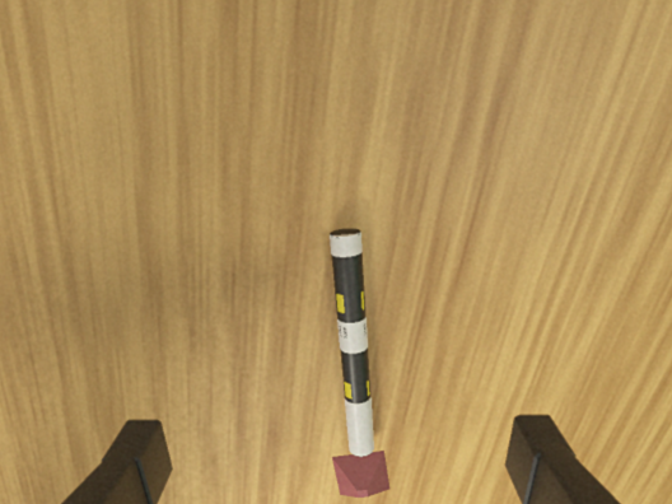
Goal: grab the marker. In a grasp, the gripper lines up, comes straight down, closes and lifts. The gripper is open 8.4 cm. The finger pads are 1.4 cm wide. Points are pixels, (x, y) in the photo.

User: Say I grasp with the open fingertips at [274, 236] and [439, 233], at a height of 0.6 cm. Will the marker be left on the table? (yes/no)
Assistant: no
